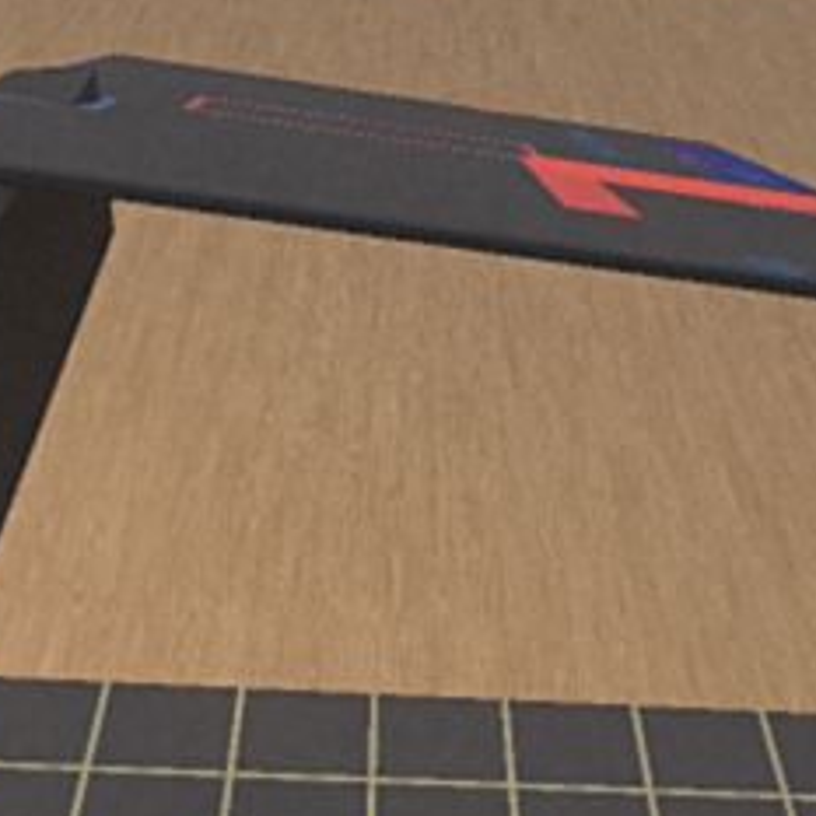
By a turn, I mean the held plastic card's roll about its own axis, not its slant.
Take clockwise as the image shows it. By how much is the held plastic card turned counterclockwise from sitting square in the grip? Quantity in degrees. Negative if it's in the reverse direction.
-9
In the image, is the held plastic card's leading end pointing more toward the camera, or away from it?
Away
